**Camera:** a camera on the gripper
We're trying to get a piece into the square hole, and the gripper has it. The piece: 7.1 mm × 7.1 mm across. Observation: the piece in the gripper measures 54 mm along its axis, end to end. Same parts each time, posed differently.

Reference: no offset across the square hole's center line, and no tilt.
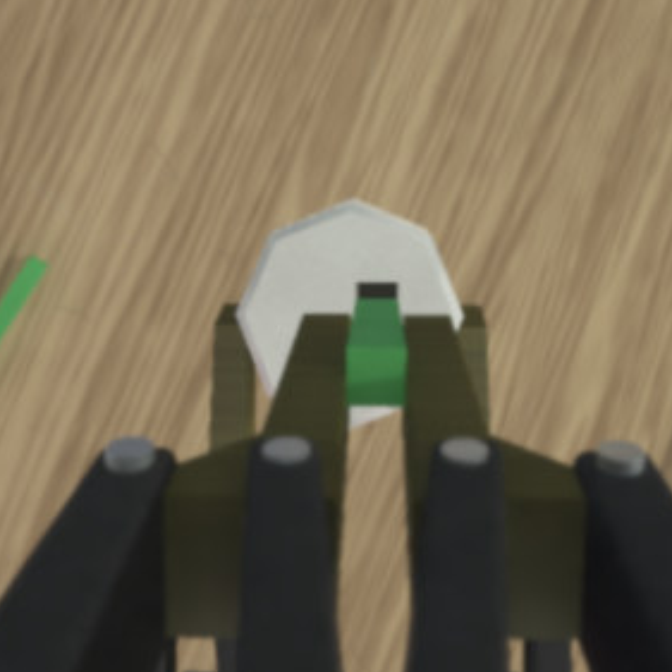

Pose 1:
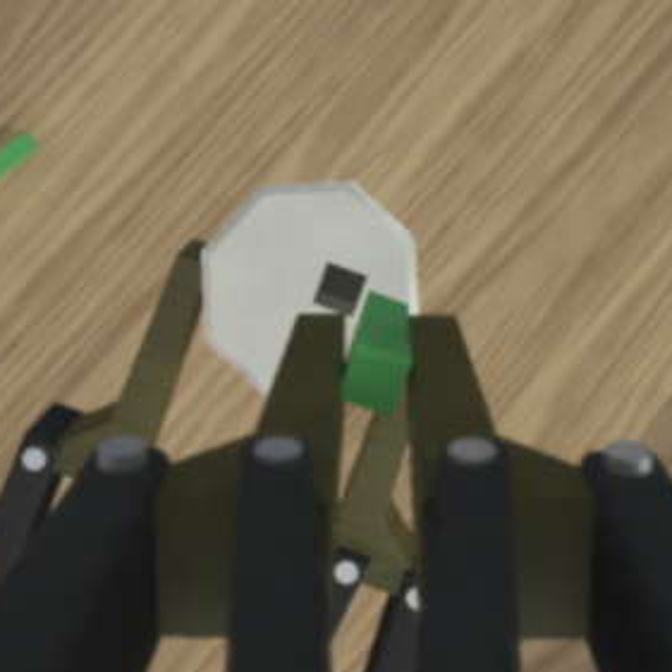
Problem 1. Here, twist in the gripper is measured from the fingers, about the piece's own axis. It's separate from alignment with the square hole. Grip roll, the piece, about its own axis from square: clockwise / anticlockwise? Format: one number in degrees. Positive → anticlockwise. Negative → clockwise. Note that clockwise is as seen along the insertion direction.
-19
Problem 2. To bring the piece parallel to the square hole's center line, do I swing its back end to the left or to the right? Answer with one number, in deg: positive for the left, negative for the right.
-1
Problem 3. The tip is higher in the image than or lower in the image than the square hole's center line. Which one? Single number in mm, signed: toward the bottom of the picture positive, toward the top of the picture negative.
2.7

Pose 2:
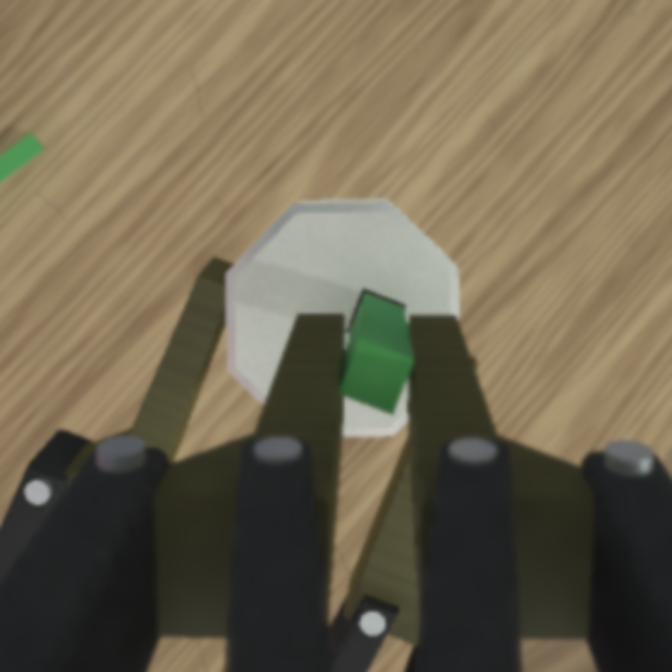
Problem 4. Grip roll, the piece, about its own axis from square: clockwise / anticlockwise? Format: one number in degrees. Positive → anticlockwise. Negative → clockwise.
-21
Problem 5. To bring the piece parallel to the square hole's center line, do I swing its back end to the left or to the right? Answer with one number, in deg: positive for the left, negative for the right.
0
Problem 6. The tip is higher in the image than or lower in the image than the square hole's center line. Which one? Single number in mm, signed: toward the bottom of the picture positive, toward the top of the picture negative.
-0.1

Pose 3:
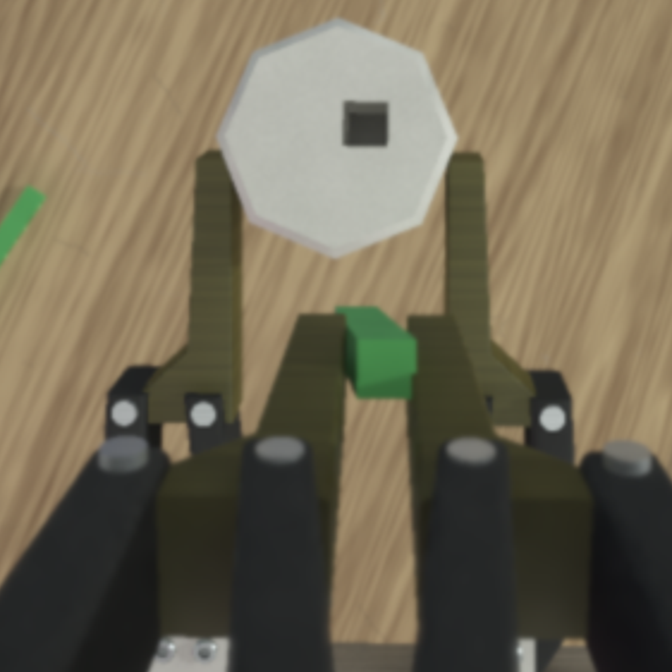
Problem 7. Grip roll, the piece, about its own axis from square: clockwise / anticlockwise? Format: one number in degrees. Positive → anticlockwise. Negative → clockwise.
0
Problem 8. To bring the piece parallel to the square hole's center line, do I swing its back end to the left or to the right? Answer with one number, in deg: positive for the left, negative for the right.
6
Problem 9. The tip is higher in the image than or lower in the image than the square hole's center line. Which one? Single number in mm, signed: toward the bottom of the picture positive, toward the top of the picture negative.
34.8

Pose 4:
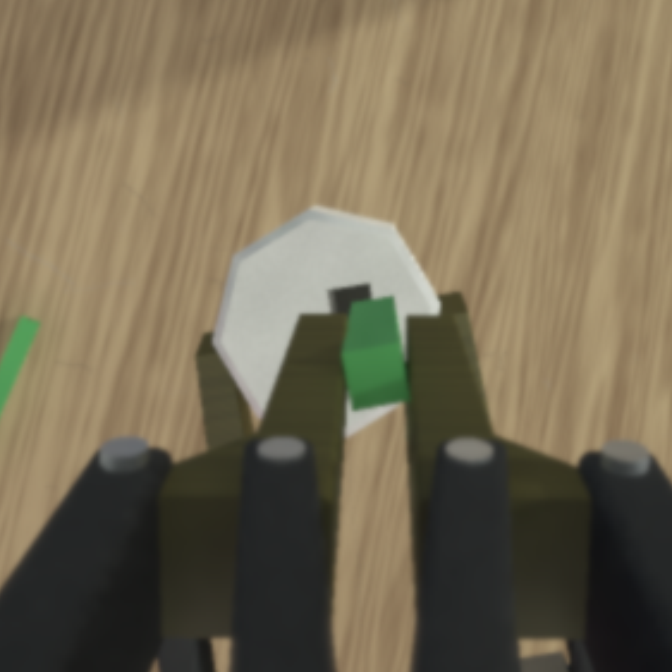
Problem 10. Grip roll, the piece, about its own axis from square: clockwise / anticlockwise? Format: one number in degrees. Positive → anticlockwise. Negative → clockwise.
11
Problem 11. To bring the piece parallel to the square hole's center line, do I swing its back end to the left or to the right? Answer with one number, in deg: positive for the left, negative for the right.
0
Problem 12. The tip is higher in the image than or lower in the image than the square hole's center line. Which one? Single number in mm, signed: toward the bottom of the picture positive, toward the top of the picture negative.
-0.3

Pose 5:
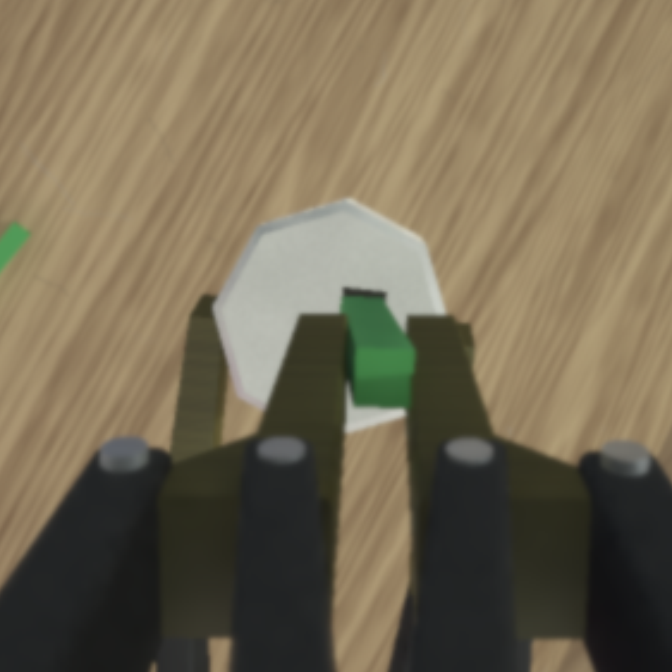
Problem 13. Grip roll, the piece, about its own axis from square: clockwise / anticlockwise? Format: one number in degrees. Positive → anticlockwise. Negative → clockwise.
-2
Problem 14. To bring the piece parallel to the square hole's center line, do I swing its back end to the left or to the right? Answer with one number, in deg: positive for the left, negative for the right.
4
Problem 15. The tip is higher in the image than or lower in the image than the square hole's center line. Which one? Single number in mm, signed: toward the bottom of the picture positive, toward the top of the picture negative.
-0.3

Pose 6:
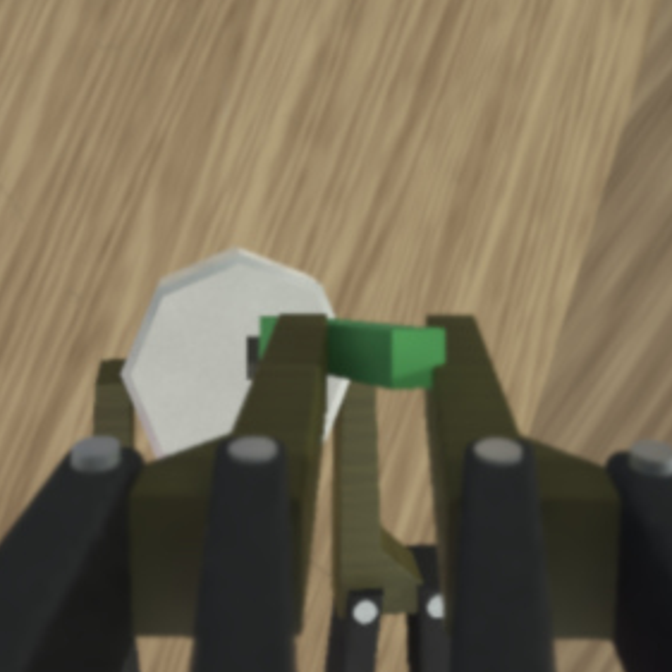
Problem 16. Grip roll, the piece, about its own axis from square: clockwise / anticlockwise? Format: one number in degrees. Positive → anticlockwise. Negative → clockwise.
1
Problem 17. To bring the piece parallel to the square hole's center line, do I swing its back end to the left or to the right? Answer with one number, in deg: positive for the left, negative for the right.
14
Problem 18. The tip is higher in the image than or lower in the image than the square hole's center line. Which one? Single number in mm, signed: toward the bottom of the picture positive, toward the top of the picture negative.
-6.6

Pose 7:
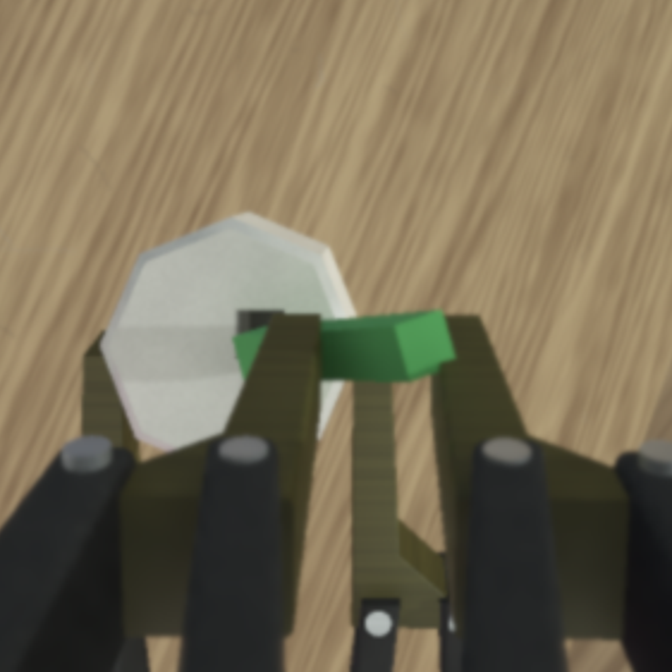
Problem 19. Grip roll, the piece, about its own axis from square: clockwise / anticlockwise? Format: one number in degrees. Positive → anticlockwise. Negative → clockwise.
18
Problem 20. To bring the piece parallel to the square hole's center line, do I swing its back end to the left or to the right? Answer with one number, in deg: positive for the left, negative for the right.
28
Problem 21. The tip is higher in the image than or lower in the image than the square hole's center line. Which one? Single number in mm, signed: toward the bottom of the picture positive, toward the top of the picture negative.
2.6
